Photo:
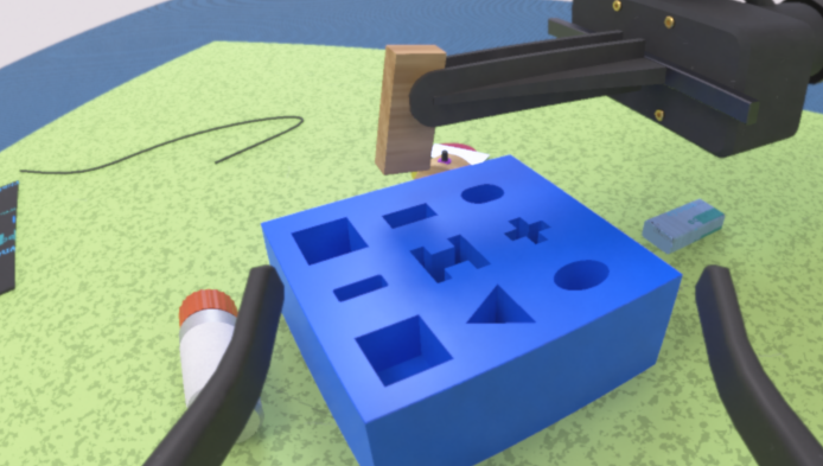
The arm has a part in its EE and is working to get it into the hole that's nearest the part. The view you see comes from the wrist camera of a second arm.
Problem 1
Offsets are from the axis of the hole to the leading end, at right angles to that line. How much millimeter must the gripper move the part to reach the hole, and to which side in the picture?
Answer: 2 mm to the right

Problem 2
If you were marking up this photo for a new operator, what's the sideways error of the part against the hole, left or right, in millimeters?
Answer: Left, 2 mm

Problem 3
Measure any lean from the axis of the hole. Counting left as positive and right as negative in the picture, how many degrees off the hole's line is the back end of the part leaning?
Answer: -8°

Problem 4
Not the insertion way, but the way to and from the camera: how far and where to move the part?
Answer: 8 mm closer to the camera

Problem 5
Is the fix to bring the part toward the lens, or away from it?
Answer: Toward the lens, 8 mm.

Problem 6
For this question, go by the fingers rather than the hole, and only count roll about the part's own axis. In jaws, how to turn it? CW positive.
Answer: +4°
